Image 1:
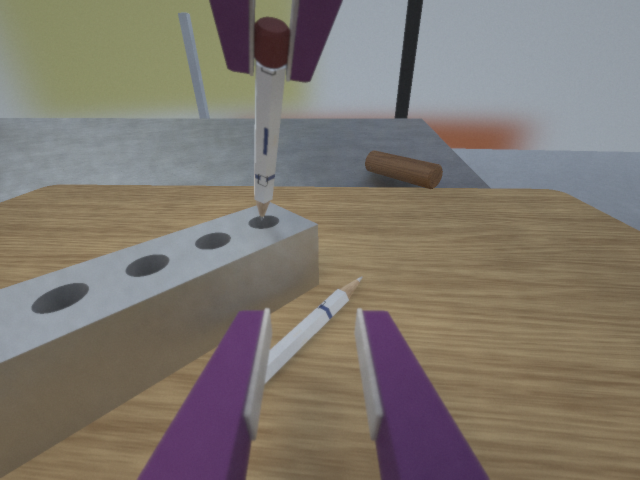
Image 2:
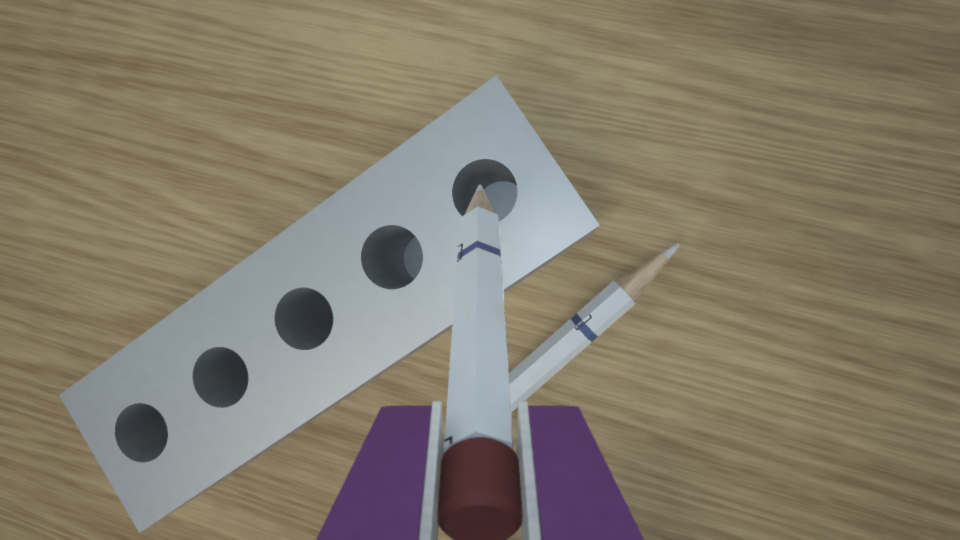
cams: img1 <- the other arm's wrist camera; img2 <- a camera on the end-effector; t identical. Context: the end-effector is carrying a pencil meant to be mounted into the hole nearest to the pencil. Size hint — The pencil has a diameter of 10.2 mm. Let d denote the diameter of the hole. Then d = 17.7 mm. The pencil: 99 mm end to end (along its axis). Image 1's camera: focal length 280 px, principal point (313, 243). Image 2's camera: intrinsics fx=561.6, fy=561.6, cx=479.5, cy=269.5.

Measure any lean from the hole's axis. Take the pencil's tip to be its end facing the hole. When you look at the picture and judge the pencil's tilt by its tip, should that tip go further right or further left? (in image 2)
The tip should go further right.

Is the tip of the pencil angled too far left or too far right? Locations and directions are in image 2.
Too far left

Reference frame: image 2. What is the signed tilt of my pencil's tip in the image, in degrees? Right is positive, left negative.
-7.6°

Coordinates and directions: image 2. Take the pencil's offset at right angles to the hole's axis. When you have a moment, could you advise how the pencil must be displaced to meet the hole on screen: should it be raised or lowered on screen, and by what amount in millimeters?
Lowered, 1.5 mm

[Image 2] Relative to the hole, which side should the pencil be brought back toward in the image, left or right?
Right

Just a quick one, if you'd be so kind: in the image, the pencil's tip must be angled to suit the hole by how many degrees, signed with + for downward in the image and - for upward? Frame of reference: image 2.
+31.3°
